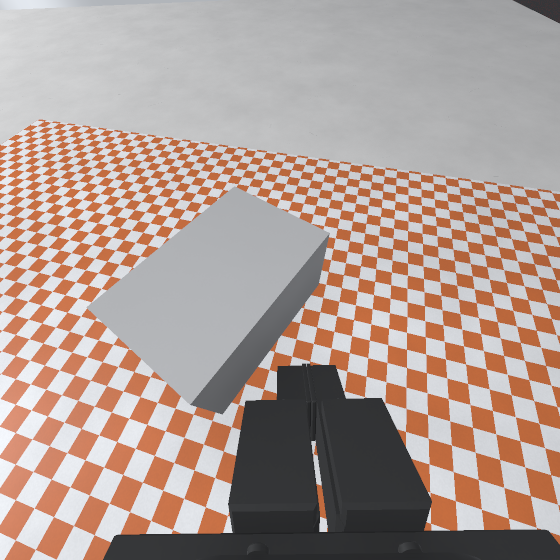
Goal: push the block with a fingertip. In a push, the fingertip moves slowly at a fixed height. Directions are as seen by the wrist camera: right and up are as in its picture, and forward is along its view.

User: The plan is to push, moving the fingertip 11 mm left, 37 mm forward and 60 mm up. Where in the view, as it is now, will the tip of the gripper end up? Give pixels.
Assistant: (282, 263)

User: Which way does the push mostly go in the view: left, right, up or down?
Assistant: up

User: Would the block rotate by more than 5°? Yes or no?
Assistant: Yes

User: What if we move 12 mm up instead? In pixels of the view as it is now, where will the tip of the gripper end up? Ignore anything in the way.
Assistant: (305, 357)

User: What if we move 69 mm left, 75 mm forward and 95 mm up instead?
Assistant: (207, 221)

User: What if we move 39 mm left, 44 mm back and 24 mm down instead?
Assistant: (194, 518)
